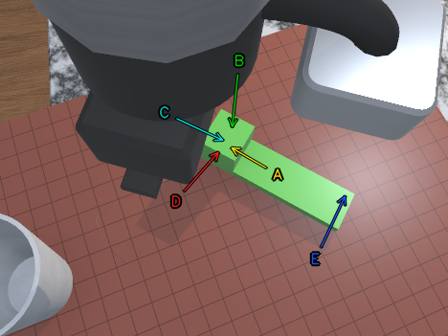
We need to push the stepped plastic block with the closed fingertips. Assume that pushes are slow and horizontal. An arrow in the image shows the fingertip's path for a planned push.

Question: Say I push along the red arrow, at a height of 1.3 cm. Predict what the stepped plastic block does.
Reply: It slides, and turns clockwise by about 15° (seen from above).
